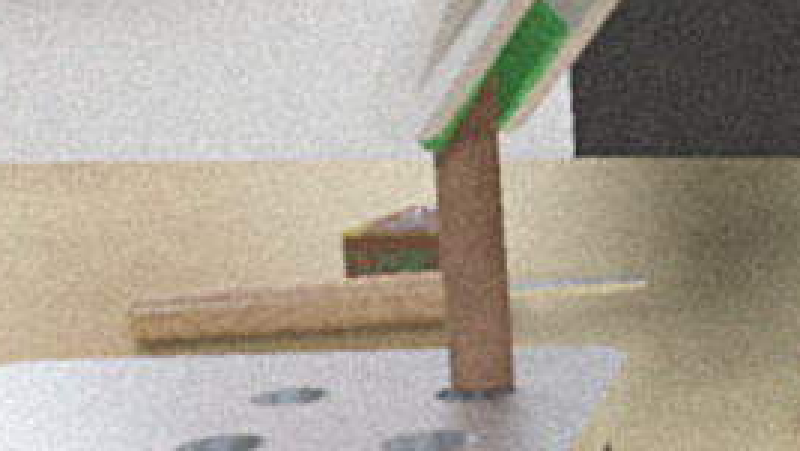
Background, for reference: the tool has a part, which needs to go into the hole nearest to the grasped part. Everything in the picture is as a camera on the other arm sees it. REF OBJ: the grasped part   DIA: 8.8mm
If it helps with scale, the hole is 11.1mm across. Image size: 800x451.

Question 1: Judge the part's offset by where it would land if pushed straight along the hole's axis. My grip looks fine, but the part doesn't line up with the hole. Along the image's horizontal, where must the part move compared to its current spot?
To the left of it.
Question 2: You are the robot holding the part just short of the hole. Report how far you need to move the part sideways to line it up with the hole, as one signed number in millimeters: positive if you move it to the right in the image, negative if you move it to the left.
-1.0 mm
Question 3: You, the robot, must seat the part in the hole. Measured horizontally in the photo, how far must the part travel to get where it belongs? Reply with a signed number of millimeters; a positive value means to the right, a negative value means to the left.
-1.0 mm
